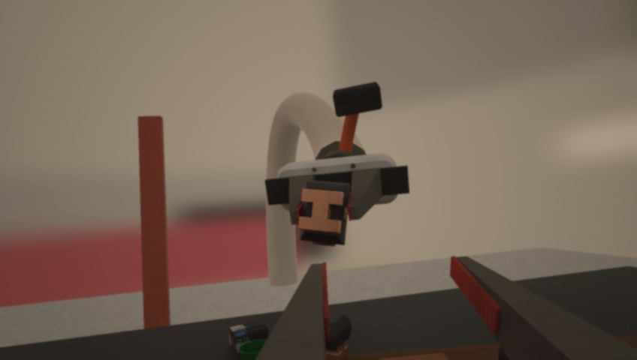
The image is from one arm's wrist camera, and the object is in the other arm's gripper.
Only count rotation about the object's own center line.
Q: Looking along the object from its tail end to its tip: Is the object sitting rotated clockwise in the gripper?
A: no
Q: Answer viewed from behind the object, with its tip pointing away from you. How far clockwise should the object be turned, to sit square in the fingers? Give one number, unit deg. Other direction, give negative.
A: 9.9
